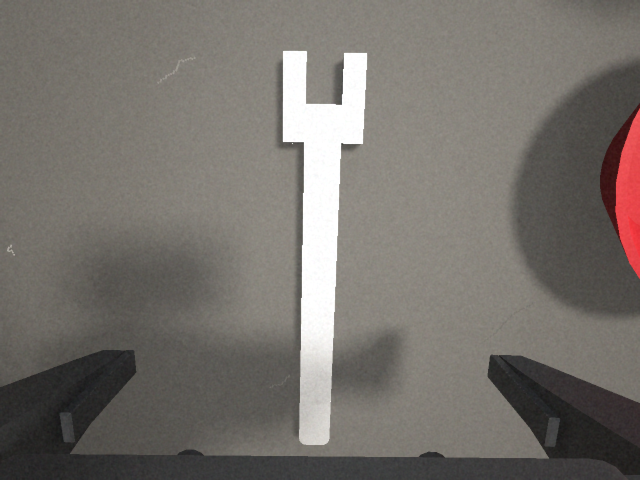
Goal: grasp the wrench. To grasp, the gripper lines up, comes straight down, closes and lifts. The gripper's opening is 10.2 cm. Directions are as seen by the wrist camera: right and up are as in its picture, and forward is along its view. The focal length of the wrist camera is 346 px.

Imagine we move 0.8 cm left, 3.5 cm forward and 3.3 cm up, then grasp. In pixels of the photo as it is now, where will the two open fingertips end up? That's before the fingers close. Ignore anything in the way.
(162, 243) and (422, 248)

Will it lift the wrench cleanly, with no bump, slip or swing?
No

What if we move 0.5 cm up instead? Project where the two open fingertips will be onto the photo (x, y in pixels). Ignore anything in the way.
(136, 342) and (487, 346)

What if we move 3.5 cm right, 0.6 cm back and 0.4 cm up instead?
(253, 353) and (625, 358)
